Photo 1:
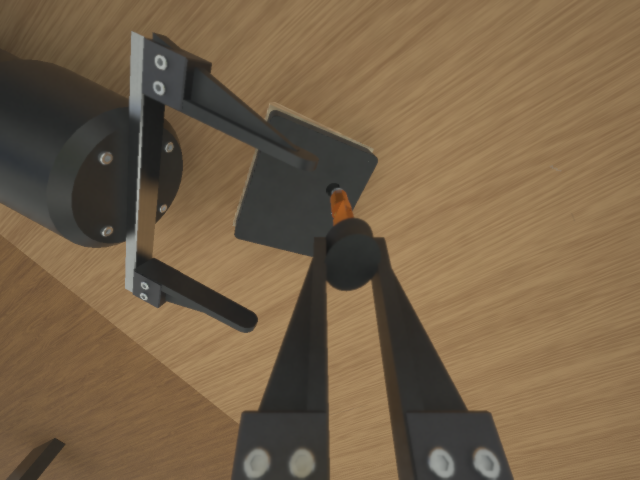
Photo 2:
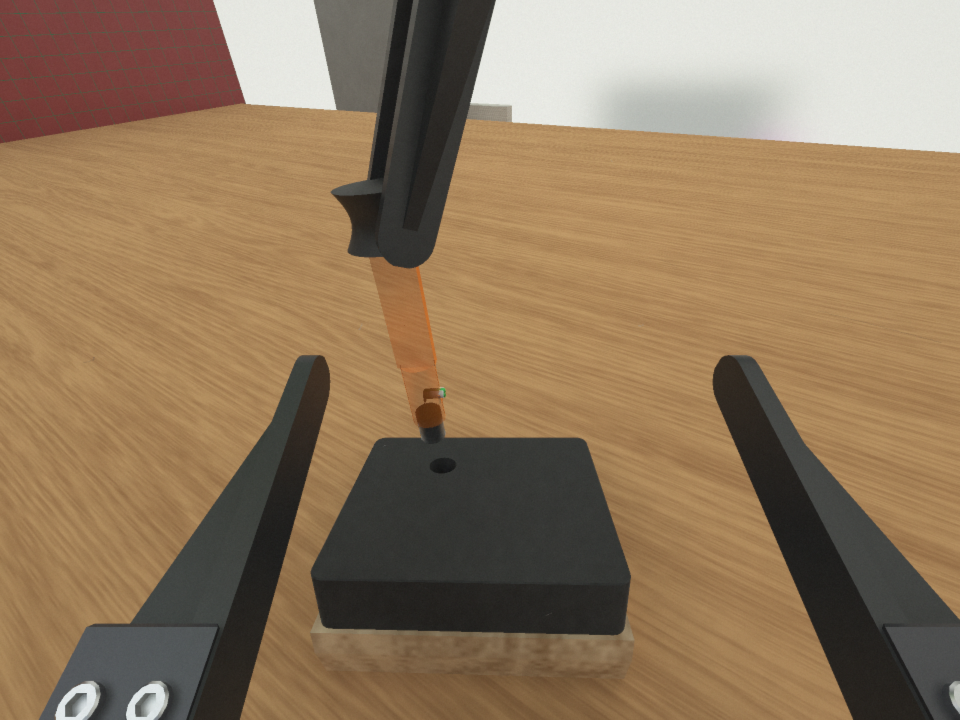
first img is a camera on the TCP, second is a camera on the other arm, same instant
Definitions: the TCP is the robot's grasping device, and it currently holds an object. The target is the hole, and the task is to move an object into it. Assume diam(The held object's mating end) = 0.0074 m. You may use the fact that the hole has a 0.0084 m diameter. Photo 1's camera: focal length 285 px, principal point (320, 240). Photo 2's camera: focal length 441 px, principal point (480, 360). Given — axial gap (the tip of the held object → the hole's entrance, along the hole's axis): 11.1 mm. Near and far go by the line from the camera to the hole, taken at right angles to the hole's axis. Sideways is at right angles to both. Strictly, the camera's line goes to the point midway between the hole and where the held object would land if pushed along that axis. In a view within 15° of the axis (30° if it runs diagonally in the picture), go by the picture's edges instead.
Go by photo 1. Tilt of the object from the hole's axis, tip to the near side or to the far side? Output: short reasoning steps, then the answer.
Tip at (337, 194)
50 mm back along its center line: (345, 233)
If it were straight, that would be at (367, 250)
The difference has a component of 22.6 px to the near side
At about 2.14 px/mm, that's 22.6 / 2.14 = 10.6 mm
Its tail end leans asin(10.6 / 50) = 12° that way, so its tip points to the far side
=> Far side
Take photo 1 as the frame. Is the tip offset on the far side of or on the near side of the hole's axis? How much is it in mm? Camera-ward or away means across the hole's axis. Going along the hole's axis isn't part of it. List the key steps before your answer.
Photo 1: tip at (337, 194), hole at (333, 190)
Photo 2: tip at (433, 435), hole at (442, 465)
Let g be the gap along the axis, d the offset away from photo 1's camera, and s the offset to the right in photo 1
s ≈ 1.0 mm
In photo 1 it looks 3.2 mm out along the axis: 0.45 g + 0.89 d - 0.01 s = 3.2
In photo 2 it looks 8.9 mm out along the axis: 0.83 g + 0.37 d + 0.42 s = 8.9
Solving: g = 11.1 mm, d = -2.0 mm
=> Near side, 2.0 mm
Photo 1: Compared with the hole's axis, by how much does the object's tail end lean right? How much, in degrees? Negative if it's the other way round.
-5
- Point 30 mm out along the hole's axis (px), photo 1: (346, 215)
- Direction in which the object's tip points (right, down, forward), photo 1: [0.00, -0.43, 0.91]
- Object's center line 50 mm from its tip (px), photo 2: (398, 280)
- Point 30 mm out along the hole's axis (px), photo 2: (436, 376)
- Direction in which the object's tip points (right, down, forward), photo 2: [0.11, 0.83, 0.55]
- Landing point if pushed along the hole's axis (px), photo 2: (435, 467)
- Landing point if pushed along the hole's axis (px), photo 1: (333, 186)
